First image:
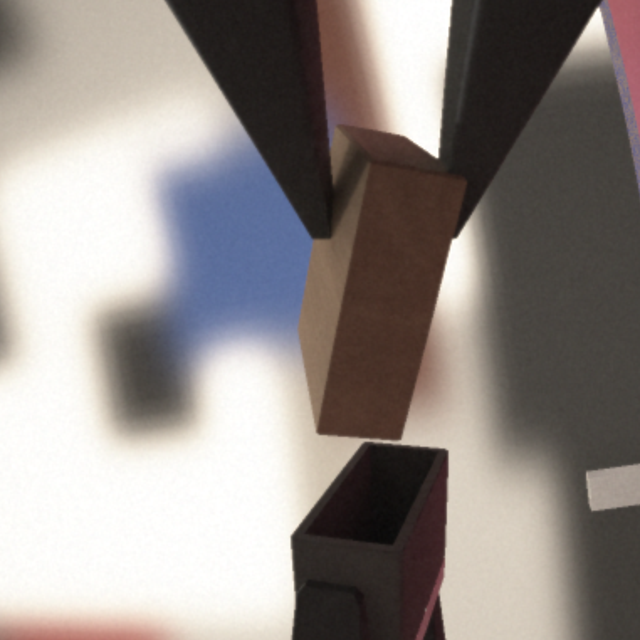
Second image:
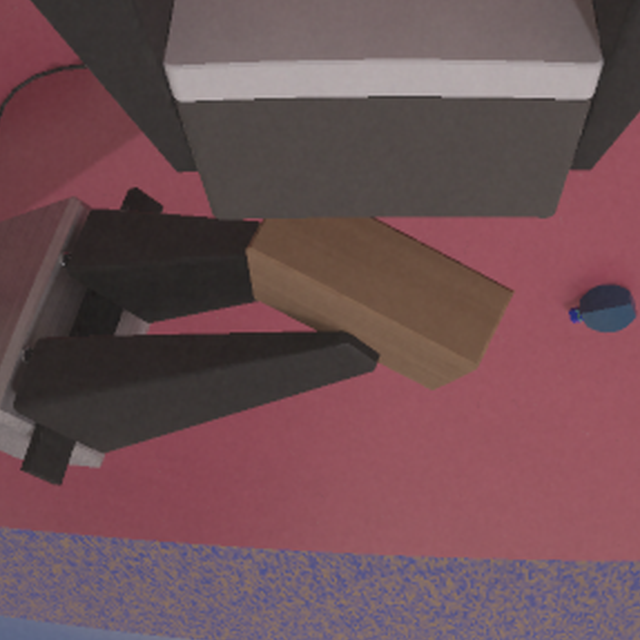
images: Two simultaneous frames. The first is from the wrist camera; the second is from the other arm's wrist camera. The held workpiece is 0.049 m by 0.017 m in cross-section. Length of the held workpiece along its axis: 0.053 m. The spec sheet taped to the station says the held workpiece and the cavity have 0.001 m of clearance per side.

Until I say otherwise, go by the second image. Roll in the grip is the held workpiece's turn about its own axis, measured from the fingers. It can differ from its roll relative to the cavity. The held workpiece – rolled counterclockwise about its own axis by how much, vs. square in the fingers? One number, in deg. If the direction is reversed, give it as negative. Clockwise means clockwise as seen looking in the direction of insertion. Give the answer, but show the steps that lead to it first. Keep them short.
Across its leading end, its midline runs from (270, 211) to (494, 327)
Square in the fingers, that would run from (261, 232) to (501, 306)
So it's rolled about 11° counterclockwise
Final answer: 11
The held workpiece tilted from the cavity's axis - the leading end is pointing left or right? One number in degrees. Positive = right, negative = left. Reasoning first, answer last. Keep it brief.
Leading end at (382, 269)
50 mm back along its center line: (360, 312)
If it were straight, that would be at (383, 362)
The difference has a component of 22.8 px left
At about 4.17 px/mm, that's 22.8 / 4.17 = 5.5 mm
Its tail end leans asin(5.5 / 50) = 6° that way, so its leading end points right
Final answer: 6
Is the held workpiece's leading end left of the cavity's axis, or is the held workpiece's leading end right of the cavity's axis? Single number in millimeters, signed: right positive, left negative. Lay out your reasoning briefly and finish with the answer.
Leading end at (382, 269), cavity at (383, 156)
Gap along the axis ≈ 25.8 mm
Pushed straight in, it lands at (381, 199)
Its miss has a component of 2.2 px left
Scale that way ≈ 6.06 px/mm
Offset = 2.2 / 6.06 = 0.4 mm
Final answer: -0.4
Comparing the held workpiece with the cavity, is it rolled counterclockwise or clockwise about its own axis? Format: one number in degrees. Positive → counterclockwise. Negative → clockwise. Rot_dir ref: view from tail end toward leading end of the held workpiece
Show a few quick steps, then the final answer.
Across its leading end, its midline runs from (270, 211) to (494, 327)
Matched to the cavity, that would run from (255, 265) to (505, 273)
So it's rolled about 26° counterclockwise
Final answer: 26
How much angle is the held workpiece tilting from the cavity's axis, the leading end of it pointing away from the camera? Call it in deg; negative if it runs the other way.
-14
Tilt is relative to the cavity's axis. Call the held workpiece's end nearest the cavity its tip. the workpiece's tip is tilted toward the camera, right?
yes
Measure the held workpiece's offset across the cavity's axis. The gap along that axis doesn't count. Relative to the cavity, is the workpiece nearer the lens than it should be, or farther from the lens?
Nearer
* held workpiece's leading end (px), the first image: (342, 380)
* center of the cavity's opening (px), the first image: (379, 487)
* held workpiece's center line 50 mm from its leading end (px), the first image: (388, 161)
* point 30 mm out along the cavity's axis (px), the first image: (378, 364)
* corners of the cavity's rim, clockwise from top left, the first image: (369, 444), (438, 451), (392, 545), (303, 533)
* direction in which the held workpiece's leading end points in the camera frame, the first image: [-0.21, 0.86, 0.46]
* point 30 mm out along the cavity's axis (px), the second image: (384, 240)
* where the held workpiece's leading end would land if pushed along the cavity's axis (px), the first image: (345, 484)
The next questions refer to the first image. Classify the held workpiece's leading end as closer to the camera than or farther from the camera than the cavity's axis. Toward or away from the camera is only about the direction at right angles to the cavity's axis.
farther
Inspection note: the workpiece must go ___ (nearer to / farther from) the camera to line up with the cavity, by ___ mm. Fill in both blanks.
Nearer to, 2.1 mm
